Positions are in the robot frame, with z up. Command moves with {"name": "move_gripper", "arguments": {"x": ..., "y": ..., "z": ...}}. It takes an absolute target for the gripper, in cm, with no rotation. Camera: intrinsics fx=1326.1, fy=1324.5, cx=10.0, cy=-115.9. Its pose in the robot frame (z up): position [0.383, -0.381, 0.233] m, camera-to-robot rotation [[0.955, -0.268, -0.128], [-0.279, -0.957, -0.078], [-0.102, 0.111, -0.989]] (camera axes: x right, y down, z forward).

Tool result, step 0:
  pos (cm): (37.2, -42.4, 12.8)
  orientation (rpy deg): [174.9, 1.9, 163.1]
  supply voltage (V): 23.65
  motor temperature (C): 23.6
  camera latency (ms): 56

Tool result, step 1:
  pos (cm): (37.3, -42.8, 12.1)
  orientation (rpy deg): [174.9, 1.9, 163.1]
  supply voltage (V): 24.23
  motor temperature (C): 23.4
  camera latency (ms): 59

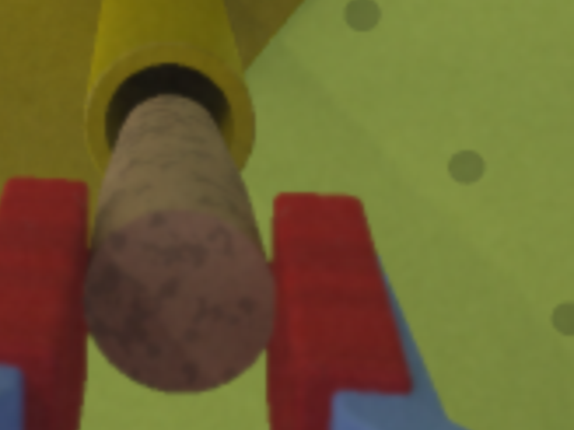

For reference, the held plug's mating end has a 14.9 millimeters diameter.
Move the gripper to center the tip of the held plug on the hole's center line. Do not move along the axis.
{"name": "move_gripper", "arguments": {"x": 37.3, "y": -42.8, "z": 12.1}}
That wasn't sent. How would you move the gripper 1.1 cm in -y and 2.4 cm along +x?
{"name": "move_gripper", "arguments": {"x": 39.7, "y": -43.9, "z": 12.1}}
